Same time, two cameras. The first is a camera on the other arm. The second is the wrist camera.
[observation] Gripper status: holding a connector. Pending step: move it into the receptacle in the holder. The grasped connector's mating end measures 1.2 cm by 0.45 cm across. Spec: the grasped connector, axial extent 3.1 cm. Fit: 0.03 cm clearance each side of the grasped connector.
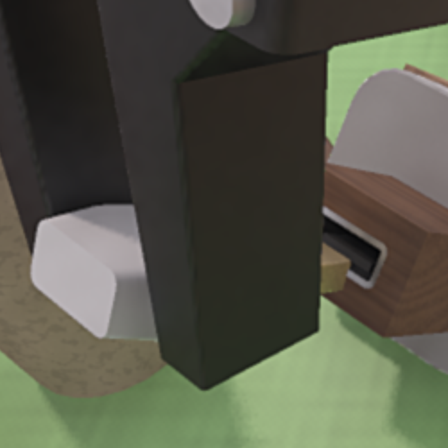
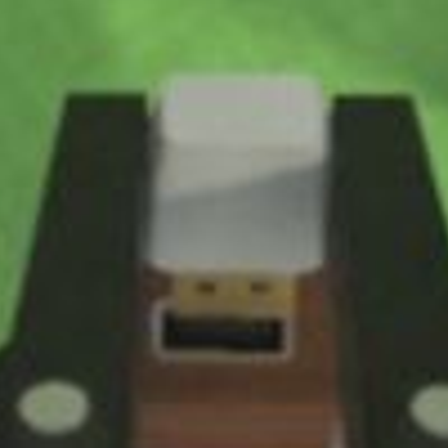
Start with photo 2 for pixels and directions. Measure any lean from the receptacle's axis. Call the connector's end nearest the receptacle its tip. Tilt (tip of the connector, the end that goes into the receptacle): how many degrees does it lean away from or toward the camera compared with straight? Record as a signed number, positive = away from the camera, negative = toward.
-7°
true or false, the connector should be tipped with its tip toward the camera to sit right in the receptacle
false
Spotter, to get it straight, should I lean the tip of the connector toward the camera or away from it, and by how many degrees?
Away from the camera, 7°
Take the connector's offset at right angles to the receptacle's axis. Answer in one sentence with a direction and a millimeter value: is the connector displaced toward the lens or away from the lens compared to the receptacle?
It is displaced 2.0 mm away from the lens.
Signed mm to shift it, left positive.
0.7 mm
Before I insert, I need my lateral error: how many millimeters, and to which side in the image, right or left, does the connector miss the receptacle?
0.7 mm, right
